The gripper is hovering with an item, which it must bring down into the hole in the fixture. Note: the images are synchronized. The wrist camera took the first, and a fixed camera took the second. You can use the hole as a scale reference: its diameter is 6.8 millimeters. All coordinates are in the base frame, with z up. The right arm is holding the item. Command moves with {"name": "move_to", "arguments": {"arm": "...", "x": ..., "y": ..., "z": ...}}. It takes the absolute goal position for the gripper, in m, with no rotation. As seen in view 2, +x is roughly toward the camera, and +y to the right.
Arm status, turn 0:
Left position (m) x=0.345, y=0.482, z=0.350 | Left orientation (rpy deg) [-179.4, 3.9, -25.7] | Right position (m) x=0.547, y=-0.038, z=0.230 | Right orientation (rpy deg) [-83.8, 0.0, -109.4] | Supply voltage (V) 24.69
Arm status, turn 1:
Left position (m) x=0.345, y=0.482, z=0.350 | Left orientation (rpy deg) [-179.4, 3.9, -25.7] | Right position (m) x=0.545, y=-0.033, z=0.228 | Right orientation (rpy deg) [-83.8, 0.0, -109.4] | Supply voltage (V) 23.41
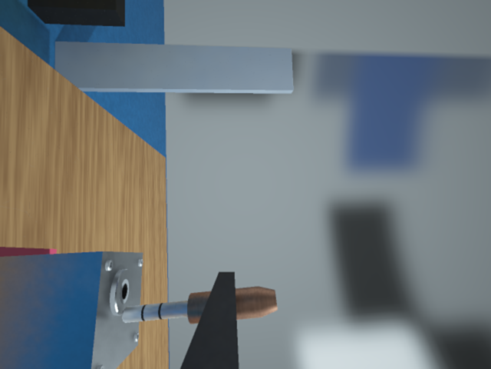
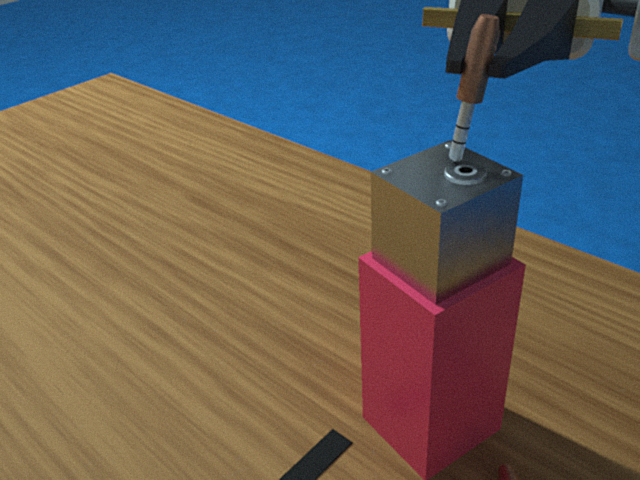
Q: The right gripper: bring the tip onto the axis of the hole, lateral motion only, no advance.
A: {"name": "move_to", "arguments": {"arm": "right", "x": 0.554, "y": -0.029, "z": 0.228}}

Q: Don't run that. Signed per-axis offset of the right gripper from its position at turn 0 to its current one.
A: x=-0.002, y=0.005, z=-0.002

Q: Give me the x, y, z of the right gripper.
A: x=0.545, y=-0.033, z=0.228

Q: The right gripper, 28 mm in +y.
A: {"name": "move_to", "arguments": {"arm": "right", "x": 0.545, "y": -0.005, "z": 0.228}}
